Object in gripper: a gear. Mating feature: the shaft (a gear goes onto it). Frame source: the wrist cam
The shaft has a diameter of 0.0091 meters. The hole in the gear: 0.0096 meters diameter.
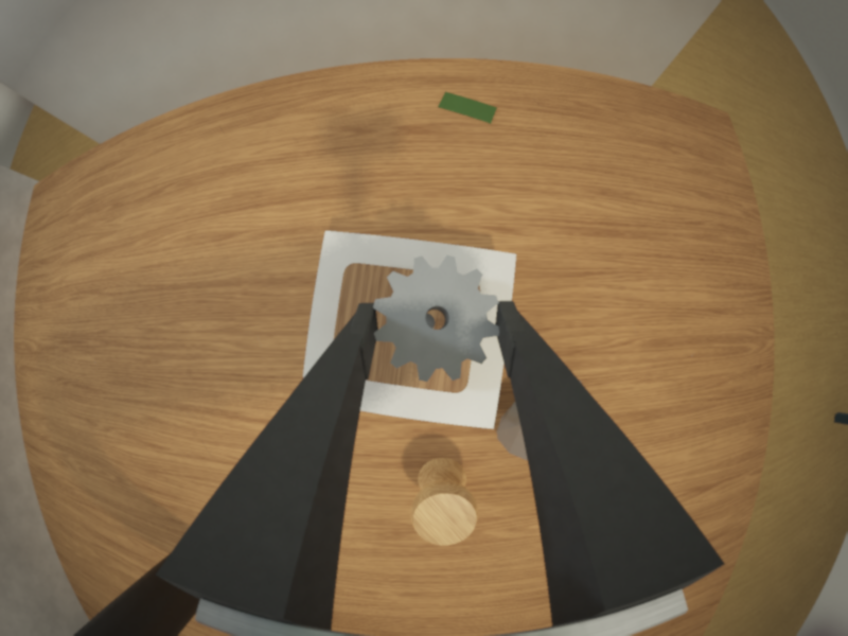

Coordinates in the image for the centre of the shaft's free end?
(425, 322)

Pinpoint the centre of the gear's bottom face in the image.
(434, 320)

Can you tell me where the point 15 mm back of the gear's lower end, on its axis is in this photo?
(436, 318)

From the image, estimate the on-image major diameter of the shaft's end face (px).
18

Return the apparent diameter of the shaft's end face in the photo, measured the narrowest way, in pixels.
18

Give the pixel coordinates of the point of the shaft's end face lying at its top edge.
(425, 313)

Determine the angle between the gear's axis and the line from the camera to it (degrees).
4

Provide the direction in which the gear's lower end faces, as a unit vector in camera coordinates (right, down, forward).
[-0.03, 0.05, 1.00]

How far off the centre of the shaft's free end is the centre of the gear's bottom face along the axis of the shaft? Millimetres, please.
Can't tell exactly when looking along the axis: probably 0 to 17 mm. A look from the side would help.

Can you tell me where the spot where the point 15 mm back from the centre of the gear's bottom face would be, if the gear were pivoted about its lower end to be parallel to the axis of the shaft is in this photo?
(434, 318)

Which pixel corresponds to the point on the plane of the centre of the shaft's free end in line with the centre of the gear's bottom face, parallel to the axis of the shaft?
(434, 321)

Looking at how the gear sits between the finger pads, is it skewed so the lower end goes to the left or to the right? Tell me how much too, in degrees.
3° left

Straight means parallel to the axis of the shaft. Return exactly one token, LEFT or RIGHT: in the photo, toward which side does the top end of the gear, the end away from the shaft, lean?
RIGHT

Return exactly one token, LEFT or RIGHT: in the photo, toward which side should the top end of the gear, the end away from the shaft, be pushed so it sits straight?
LEFT

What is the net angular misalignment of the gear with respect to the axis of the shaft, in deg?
3
